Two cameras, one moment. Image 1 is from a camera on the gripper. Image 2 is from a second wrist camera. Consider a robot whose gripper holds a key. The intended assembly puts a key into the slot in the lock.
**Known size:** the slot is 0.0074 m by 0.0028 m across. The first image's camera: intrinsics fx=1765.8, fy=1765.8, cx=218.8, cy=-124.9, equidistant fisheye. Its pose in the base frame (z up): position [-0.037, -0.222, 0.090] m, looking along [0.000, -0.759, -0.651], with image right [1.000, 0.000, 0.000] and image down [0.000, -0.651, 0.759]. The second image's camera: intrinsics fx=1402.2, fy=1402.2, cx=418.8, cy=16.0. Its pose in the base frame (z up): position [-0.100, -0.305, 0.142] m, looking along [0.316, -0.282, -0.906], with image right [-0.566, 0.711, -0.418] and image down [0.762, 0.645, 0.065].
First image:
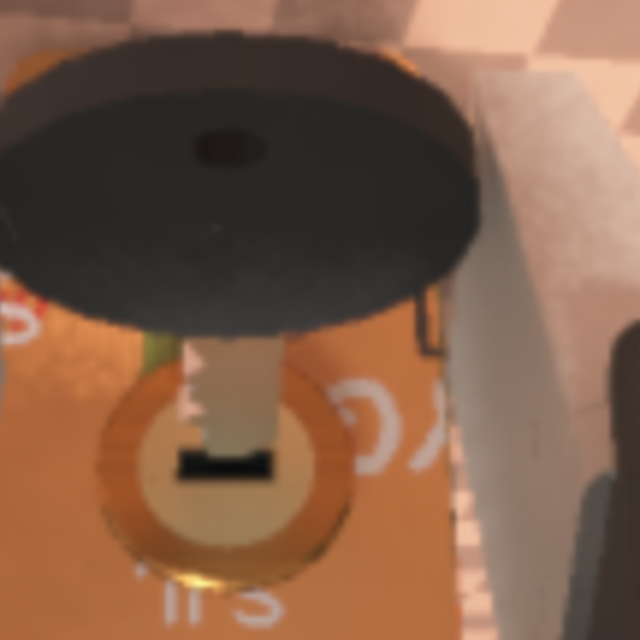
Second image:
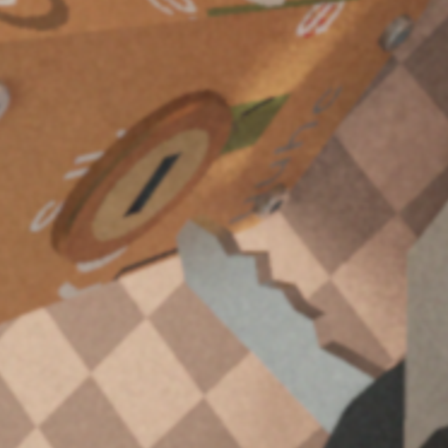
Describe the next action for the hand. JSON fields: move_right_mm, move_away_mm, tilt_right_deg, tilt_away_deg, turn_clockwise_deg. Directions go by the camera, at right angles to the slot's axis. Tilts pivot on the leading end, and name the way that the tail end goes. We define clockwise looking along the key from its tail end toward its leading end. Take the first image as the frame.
{"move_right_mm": 0.0, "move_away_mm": 0.1, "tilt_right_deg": 0, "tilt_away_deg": 0, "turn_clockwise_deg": 0}
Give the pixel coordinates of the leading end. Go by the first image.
[226, 440]
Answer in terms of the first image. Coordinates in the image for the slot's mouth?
[226, 464]
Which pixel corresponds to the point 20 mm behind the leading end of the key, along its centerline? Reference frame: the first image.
[227, 319]
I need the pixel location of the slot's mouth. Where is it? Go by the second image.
[151, 184]
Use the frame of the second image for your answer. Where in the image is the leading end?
[190, 225]
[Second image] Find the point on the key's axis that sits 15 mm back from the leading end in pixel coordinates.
[309, 348]
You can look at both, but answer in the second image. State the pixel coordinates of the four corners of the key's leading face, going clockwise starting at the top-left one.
[188, 219], [204, 213], [191, 231], [175, 237]
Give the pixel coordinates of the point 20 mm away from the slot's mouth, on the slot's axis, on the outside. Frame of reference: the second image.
[308, 346]
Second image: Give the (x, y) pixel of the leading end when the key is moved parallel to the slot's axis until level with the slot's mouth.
[151, 185]
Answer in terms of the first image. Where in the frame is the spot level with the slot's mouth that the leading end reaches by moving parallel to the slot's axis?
[226, 466]
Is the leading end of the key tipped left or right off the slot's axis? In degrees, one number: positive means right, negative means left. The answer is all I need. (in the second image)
0
